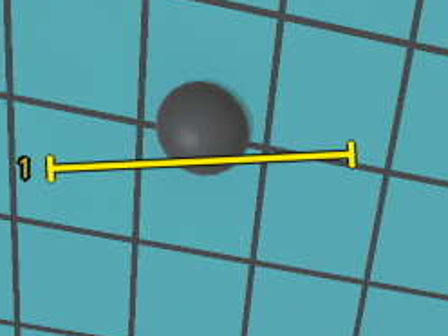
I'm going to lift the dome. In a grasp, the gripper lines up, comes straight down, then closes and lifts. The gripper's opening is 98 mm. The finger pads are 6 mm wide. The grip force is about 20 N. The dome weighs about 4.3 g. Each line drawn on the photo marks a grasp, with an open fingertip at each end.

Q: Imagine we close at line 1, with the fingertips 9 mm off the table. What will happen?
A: It slips out of the fingers as they lift.
